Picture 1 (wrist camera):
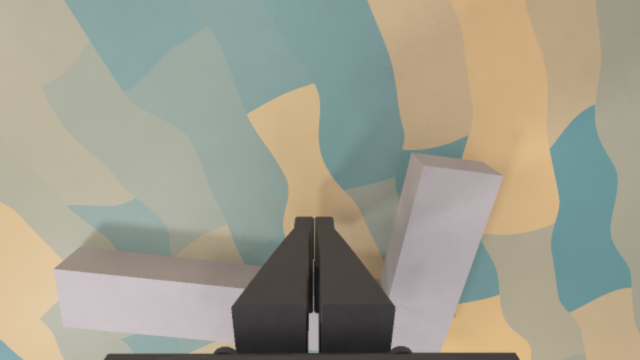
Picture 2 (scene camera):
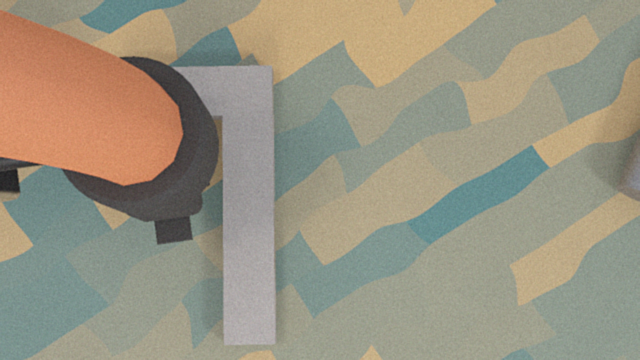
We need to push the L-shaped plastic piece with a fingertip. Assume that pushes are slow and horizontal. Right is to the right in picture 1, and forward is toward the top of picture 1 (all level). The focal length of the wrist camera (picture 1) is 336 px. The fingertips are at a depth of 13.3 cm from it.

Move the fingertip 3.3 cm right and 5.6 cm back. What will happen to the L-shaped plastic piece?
It slides, and turns clockwise by about 20° (seen from above).

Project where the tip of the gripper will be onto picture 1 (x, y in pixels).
[387, 342]

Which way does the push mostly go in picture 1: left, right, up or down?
down

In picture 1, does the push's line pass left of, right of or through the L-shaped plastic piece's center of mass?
Right of it

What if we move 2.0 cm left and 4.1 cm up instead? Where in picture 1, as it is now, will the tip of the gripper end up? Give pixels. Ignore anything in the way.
[243, 314]

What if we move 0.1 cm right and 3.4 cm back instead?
[317, 306]
